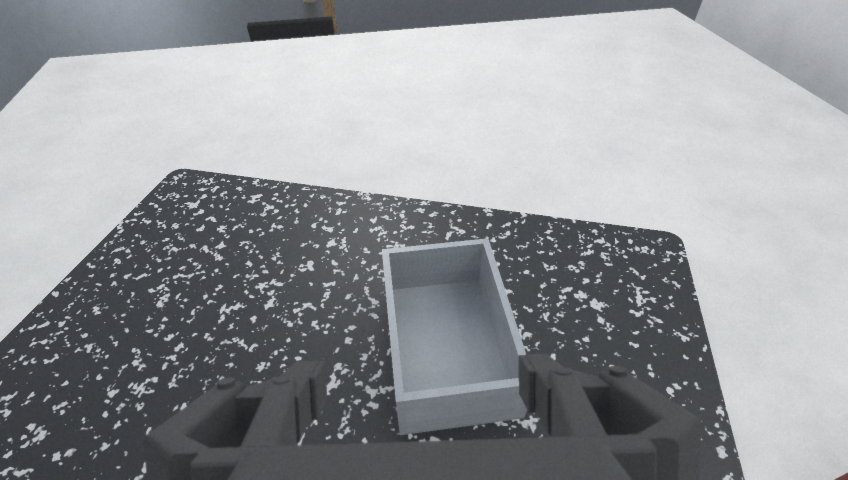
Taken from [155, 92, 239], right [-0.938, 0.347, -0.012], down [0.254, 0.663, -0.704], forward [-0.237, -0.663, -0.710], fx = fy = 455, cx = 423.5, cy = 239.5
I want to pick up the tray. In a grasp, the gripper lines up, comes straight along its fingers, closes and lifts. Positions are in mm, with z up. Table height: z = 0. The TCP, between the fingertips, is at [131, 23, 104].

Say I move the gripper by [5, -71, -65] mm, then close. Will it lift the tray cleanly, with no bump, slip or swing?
Yes.

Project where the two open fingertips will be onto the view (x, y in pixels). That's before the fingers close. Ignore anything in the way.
[309, 326] and [427, 322]

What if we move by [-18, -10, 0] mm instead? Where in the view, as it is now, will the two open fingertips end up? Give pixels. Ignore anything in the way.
[372, 337] and [550, 332]

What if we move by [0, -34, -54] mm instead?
[330, 372] and [465, 368]

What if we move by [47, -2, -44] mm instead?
[220, 474] and [387, 468]
